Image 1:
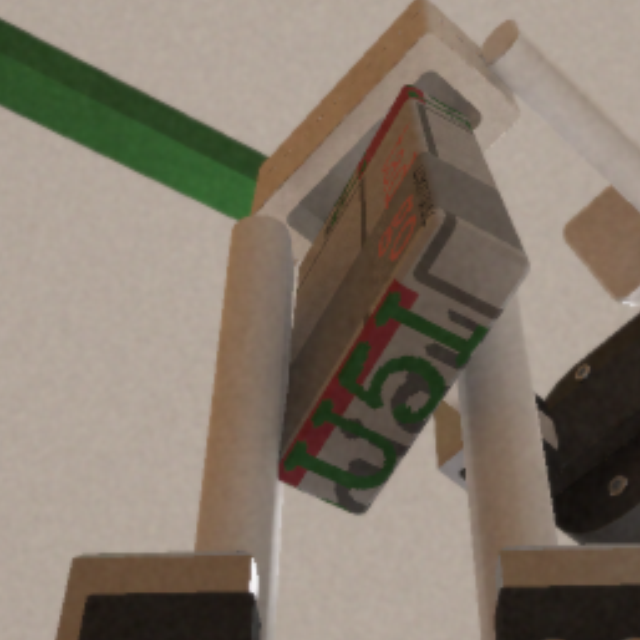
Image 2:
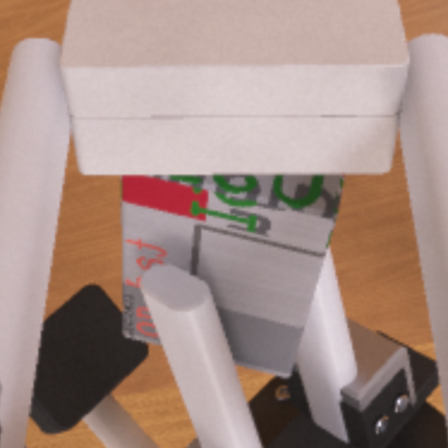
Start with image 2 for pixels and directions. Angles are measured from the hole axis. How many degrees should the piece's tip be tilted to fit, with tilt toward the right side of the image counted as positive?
-5°

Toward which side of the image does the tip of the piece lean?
Right

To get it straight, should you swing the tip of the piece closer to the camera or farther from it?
farther

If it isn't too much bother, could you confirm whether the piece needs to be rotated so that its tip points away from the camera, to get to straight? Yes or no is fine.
Yes

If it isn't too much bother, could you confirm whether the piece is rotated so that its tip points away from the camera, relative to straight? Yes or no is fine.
No
